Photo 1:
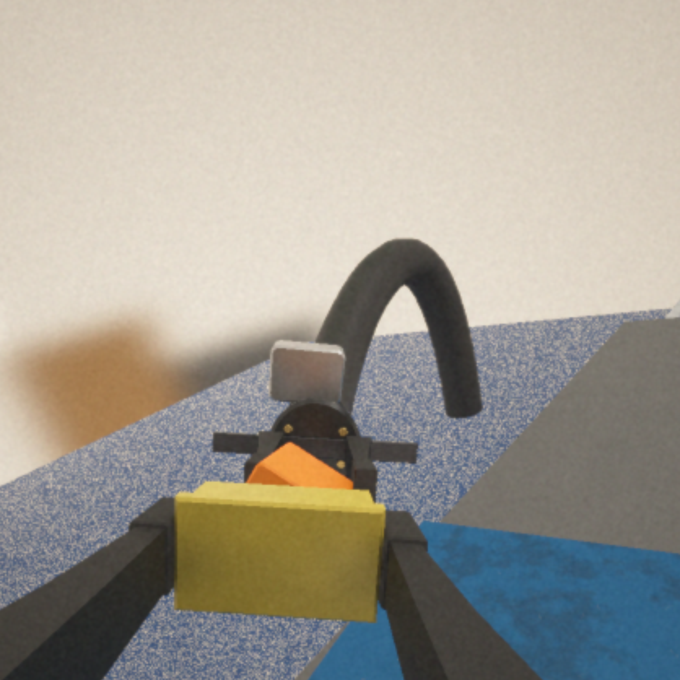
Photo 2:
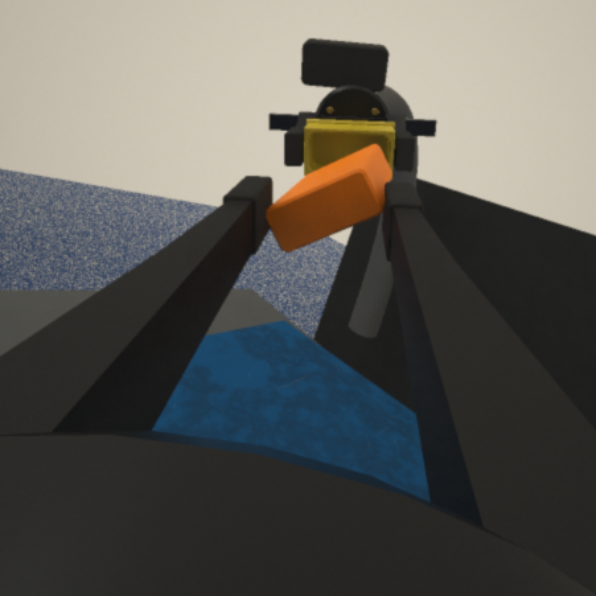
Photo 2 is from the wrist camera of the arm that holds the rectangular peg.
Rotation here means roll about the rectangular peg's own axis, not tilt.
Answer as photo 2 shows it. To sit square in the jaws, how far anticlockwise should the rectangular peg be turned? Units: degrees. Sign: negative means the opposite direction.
-28

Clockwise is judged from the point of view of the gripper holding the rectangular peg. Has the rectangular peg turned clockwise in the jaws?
No

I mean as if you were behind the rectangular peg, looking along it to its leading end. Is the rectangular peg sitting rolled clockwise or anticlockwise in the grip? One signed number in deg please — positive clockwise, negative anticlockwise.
-28

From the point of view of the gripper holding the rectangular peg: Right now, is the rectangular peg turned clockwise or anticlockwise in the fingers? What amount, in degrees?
Anticlockwise, 28 degrees
